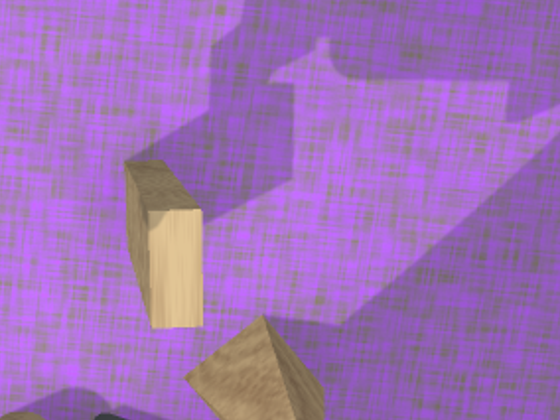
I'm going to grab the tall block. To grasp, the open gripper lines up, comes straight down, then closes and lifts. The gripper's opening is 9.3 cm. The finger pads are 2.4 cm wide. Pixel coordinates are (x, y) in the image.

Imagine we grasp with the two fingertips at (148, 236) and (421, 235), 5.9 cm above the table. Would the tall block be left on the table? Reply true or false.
true
